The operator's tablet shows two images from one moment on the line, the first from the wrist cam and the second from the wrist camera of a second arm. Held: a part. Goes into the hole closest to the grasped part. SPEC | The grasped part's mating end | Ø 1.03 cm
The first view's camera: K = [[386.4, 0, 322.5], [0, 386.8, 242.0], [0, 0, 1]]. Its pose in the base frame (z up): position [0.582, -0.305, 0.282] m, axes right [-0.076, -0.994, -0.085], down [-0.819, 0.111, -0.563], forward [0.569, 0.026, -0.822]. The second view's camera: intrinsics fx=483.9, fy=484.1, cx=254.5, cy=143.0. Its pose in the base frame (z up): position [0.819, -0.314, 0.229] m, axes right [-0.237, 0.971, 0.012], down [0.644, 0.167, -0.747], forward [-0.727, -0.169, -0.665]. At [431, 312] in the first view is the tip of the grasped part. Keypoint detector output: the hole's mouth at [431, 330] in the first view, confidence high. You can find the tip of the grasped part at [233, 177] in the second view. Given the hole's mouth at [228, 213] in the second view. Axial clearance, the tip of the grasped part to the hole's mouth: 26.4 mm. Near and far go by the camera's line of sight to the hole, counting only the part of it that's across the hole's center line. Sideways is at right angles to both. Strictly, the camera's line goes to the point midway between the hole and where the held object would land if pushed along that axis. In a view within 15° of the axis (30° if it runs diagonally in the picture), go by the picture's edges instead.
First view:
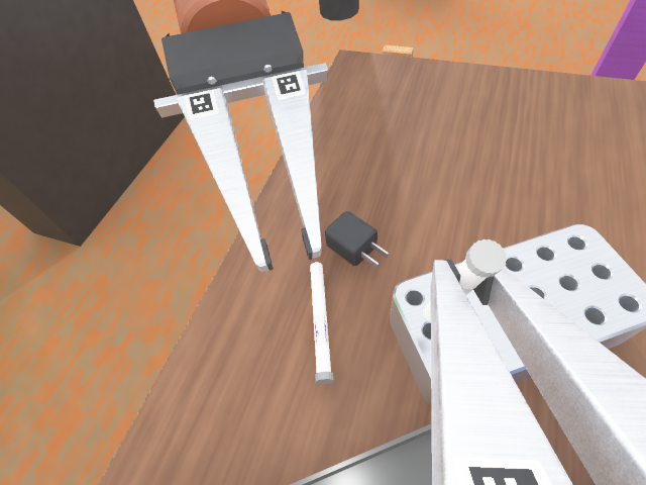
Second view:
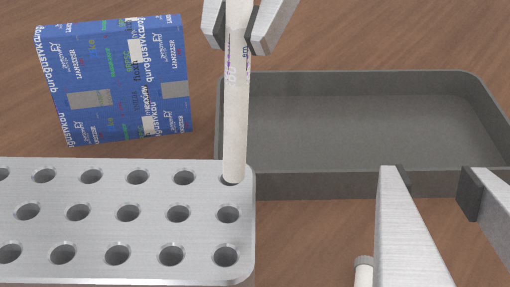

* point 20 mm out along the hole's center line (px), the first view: [436, 317]
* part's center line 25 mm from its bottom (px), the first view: [441, 302]
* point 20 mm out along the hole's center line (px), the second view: [227, 185]
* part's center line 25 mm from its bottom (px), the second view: [235, 129]
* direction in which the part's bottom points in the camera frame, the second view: [-0.05, 0.87, 0.49]
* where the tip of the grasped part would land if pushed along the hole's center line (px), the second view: [234, 215]
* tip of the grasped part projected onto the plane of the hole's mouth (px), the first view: [425, 330]
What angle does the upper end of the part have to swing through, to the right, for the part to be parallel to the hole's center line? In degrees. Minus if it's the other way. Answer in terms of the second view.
-3
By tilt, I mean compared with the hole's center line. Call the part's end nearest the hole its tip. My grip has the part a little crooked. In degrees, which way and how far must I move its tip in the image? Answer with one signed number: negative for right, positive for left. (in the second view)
-3°
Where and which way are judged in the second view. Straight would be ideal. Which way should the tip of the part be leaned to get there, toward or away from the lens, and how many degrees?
Away from the lens, 12°
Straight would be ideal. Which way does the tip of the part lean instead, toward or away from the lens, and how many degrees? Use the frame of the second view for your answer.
Toward the lens, 12°
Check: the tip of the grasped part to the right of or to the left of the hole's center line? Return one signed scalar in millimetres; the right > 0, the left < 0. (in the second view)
+3.3
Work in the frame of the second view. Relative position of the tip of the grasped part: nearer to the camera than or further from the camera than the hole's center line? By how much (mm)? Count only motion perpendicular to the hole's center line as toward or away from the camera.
nearer, 1.6 mm
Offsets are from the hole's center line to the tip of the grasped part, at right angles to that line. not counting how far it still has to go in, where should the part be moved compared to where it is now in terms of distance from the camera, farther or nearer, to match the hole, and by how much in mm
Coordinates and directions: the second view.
farther, 1.6 mm
